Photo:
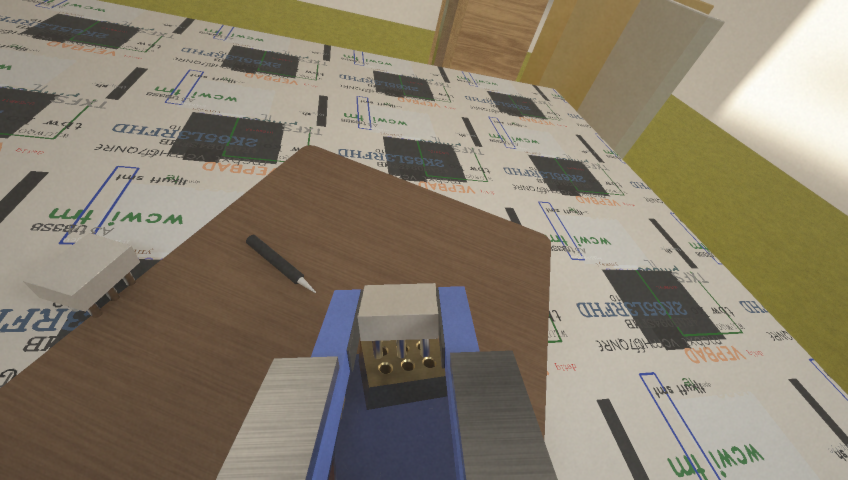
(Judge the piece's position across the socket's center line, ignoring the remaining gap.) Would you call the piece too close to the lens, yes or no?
Yes
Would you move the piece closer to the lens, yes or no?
No
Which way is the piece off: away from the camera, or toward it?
toward
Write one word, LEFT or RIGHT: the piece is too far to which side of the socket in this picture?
LEFT
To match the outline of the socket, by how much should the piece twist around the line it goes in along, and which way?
Anticlockwise, 15°.
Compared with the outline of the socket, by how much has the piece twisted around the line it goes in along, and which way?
Clockwise, 15°.
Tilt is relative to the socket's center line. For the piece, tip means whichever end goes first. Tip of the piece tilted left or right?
Right
